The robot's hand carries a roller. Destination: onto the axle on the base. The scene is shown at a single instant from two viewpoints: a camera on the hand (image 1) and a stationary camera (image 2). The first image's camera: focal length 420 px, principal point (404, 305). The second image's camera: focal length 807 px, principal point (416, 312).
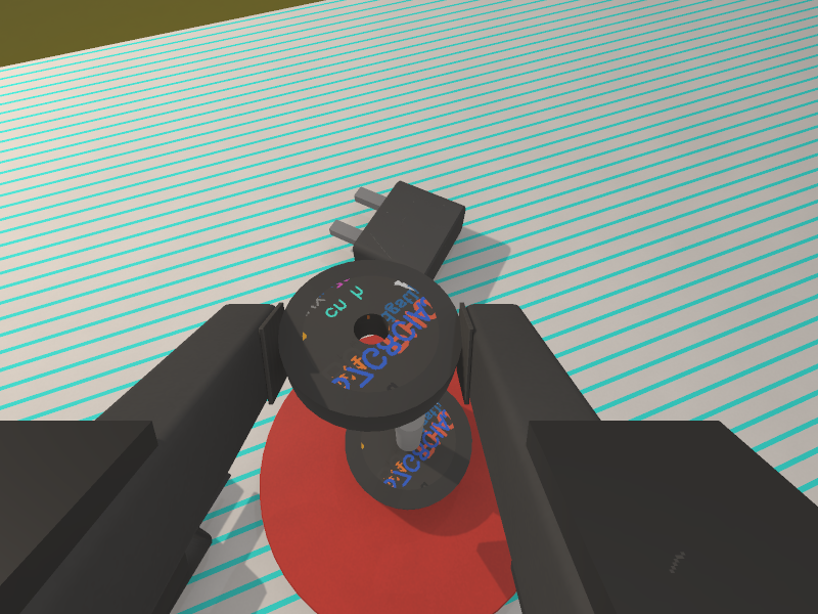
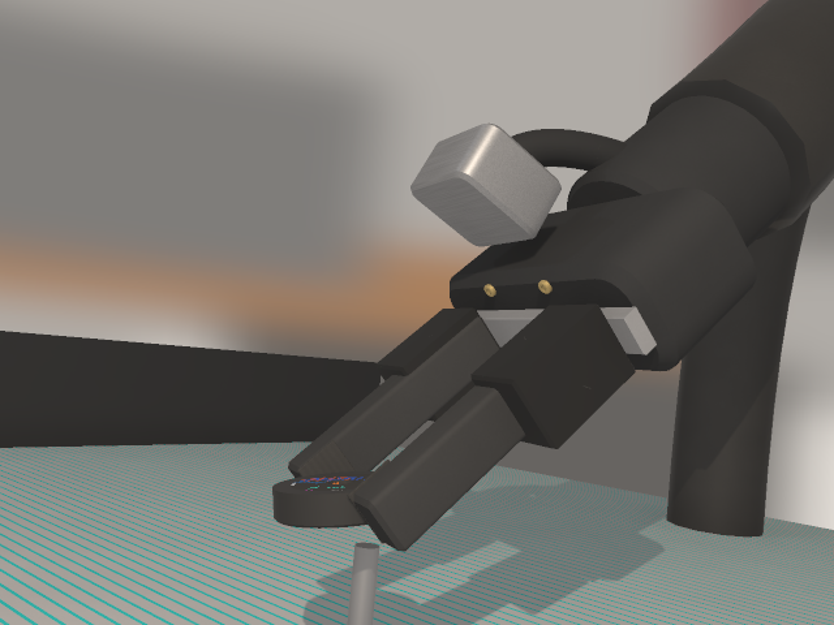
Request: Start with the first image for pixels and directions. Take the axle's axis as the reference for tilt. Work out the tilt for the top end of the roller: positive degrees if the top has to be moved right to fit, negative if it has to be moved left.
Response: -4°
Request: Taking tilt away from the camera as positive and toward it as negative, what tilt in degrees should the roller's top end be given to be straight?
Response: -7°
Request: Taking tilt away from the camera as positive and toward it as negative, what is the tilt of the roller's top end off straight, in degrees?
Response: +7°
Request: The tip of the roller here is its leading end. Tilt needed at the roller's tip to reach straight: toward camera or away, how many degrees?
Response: Away, 7°
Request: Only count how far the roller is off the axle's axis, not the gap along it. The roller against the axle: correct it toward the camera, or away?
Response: toward the camera
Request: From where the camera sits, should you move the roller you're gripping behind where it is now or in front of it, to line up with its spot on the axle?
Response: In front
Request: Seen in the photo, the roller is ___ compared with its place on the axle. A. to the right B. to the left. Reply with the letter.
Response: B
